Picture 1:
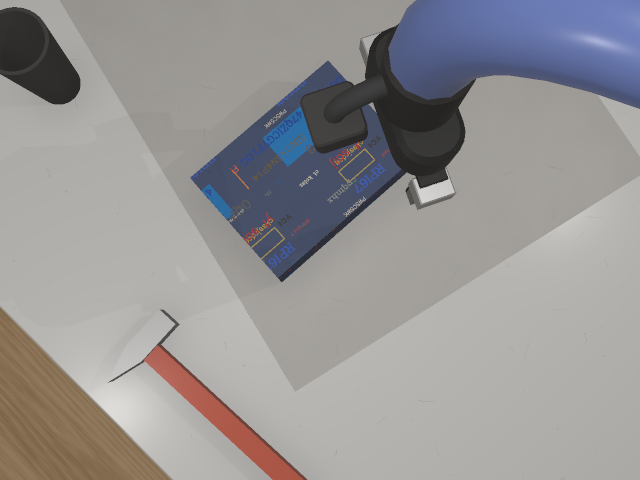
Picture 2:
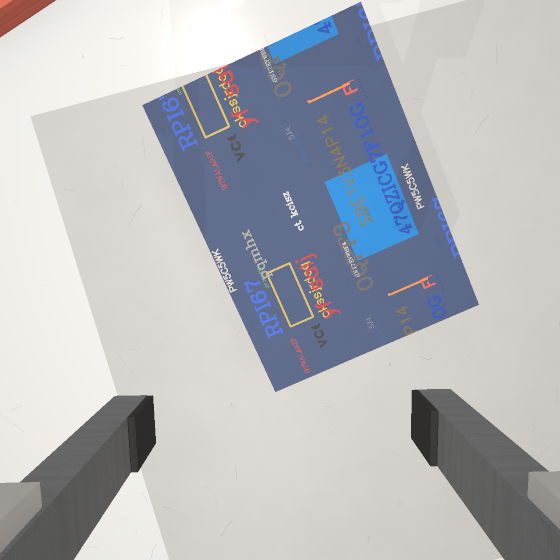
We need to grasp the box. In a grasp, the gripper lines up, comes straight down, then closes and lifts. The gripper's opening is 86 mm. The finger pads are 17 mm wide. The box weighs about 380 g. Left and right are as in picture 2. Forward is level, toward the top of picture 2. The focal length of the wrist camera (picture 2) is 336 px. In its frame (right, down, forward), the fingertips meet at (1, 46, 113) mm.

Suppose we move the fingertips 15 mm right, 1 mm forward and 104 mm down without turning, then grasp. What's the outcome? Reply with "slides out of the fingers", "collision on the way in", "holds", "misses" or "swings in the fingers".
collision on the way in
